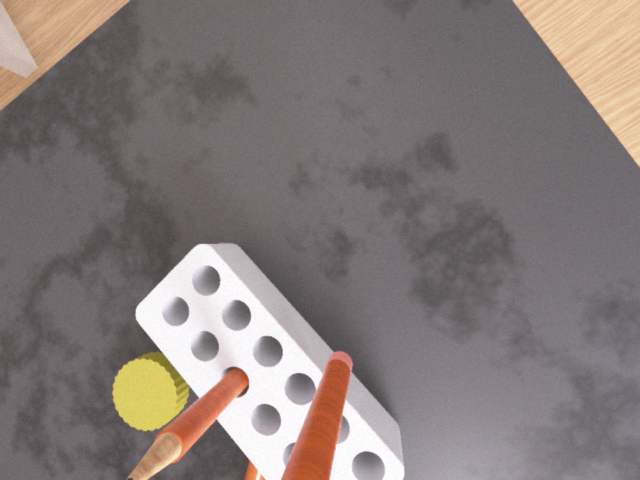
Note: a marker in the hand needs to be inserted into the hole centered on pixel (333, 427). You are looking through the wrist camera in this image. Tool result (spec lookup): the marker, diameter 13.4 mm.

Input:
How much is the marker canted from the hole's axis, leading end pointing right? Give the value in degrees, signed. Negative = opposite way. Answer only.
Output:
-0.4
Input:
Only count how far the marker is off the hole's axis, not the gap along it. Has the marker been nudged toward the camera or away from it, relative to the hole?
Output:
Toward it
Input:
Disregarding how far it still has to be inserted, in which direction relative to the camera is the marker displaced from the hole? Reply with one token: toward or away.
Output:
toward
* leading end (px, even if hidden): (340, 362)
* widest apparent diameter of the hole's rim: 35 px
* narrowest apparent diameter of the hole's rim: 31 px
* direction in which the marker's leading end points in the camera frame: [0.17, -0.01, 0.99]
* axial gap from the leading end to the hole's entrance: 6.5 mm
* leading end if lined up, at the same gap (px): (331, 434)
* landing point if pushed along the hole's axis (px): (341, 358)
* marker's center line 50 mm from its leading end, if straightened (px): (326, 406)
